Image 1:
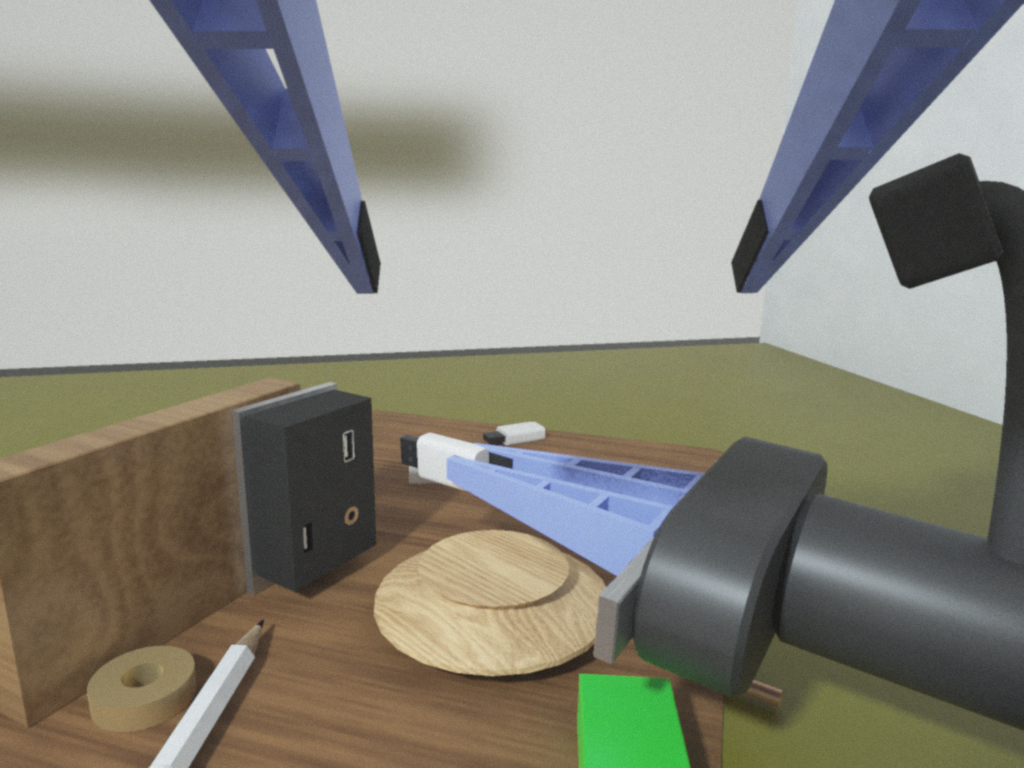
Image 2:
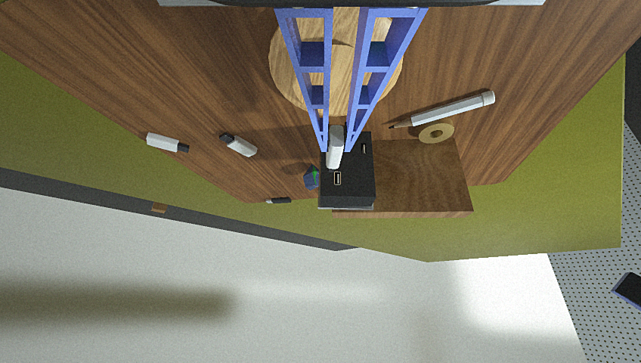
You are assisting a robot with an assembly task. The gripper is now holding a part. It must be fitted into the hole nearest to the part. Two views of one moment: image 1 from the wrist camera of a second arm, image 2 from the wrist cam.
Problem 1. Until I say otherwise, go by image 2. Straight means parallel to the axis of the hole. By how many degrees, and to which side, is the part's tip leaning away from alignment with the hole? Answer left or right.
3 degrees, left

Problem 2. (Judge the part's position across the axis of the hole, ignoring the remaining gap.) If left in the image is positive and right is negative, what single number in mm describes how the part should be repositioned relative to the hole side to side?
-7 mm

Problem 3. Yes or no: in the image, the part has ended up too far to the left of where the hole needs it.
Yes

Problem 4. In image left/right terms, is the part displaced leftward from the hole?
Yes

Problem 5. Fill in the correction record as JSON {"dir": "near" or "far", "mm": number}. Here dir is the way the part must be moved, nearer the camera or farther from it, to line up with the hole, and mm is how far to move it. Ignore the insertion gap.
{"dir": "far", "mm": 3}
